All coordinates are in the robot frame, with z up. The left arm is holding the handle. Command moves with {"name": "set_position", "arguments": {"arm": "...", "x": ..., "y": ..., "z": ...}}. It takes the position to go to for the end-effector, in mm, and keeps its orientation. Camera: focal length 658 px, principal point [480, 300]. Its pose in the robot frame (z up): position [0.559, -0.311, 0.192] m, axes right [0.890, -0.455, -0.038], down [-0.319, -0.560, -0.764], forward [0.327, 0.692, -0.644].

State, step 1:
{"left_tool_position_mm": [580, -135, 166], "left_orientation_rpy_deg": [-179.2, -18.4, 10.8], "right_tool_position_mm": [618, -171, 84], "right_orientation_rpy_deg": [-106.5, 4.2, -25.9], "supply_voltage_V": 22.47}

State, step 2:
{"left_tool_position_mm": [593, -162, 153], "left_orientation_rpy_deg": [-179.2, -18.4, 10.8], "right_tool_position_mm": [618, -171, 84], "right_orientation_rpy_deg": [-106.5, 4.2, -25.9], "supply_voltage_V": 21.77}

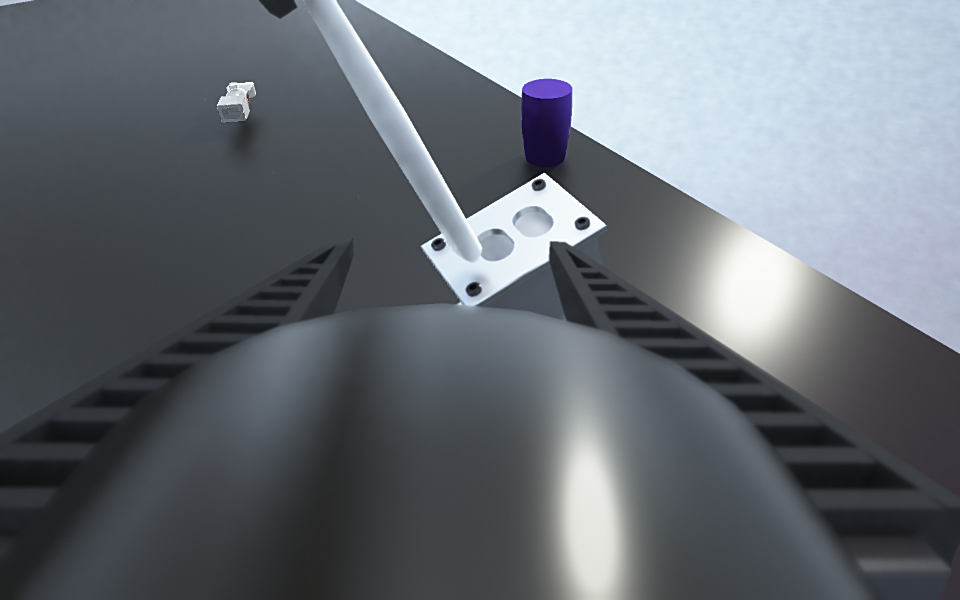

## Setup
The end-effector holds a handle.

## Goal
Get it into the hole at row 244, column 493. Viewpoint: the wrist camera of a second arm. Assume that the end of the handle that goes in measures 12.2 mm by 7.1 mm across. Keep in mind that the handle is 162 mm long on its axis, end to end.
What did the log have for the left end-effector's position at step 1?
[580, -135, 166]
